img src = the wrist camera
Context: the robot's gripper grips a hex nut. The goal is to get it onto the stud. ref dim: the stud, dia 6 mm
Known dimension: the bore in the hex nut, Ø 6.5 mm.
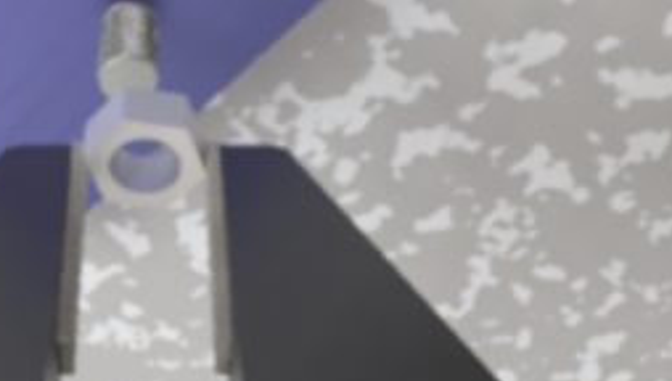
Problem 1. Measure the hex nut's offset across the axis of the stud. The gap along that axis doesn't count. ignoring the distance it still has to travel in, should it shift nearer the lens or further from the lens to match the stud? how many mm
further from the lens, 1.0 mm
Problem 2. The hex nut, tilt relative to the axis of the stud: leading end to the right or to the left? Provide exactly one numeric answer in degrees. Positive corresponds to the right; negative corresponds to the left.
0
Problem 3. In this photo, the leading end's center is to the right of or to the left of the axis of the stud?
Right
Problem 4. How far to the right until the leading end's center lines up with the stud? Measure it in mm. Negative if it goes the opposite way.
-1.8
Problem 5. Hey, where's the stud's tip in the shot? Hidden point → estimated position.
x=127, y=81
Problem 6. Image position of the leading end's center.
x=146, y=129
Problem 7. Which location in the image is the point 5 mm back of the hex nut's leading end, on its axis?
x=145, y=165
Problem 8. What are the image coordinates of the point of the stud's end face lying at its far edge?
x=127, y=104
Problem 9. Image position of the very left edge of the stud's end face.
x=98, y=80
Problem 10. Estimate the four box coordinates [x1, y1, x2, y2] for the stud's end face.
[98, 57, 157, 104]
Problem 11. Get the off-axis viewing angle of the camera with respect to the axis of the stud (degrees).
37
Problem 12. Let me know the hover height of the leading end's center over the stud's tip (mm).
8.6
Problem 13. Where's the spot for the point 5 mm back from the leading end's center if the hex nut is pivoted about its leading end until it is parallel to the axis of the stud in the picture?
x=145, y=165
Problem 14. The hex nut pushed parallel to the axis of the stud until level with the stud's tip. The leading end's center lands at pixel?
x=146, y=73
